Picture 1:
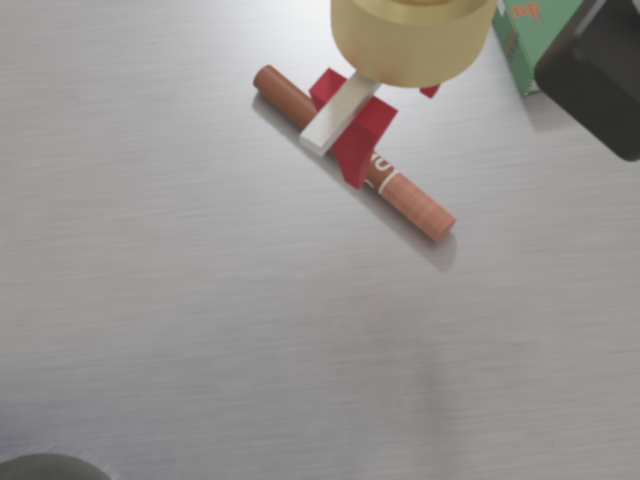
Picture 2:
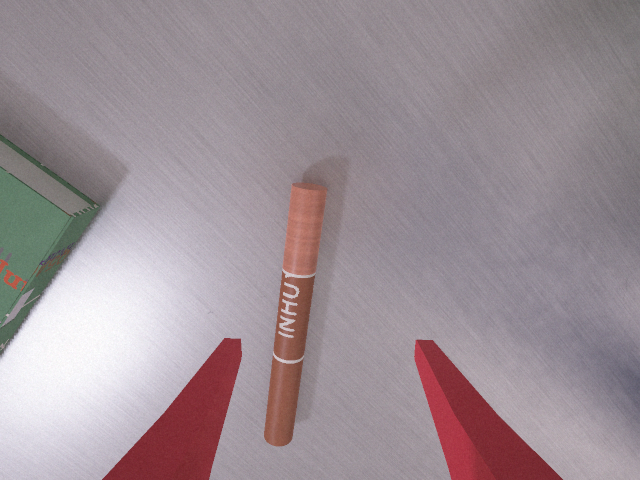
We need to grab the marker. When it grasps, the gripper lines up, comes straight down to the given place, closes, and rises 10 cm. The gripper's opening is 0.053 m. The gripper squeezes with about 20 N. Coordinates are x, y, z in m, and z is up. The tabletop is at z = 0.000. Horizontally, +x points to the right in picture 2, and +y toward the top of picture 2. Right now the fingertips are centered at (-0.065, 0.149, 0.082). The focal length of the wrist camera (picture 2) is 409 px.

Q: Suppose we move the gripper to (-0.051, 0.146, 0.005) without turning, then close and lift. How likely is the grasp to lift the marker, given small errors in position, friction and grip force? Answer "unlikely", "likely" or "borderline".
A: unlikely

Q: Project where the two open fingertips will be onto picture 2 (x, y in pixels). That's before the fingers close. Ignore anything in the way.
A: (299, 264) and (408, 264)
